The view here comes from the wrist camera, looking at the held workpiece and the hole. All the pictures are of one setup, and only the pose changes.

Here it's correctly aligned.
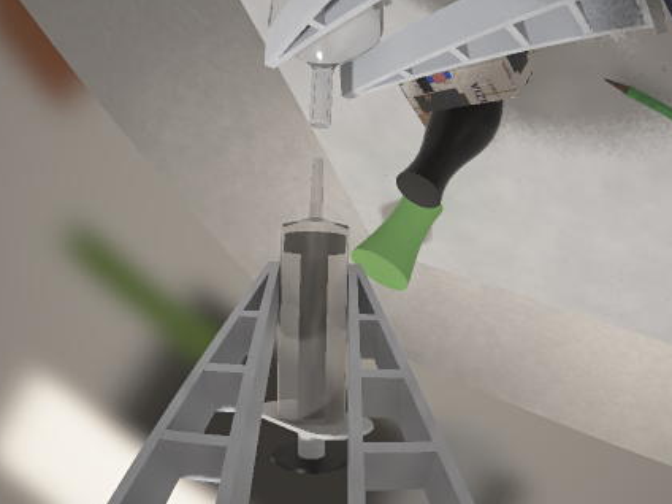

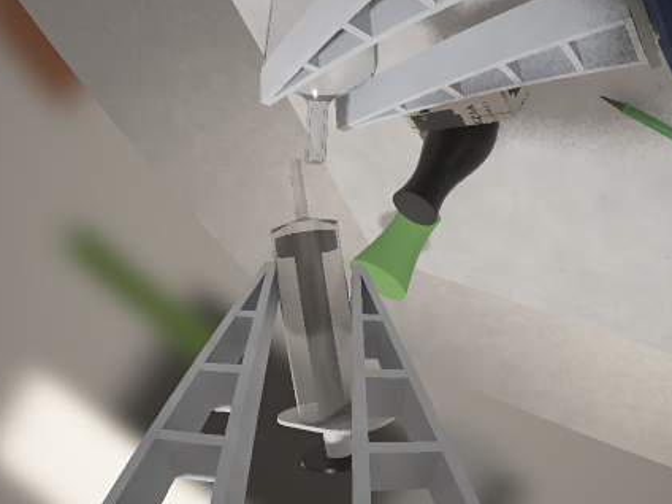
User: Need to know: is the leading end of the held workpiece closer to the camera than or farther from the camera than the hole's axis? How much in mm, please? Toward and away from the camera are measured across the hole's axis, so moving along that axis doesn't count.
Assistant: Closer, 5.8 mm
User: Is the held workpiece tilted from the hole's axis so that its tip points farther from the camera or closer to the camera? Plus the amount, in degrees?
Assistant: Farther, 1°
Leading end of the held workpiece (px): (294, 160)
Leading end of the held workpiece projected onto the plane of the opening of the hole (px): (294, 157)
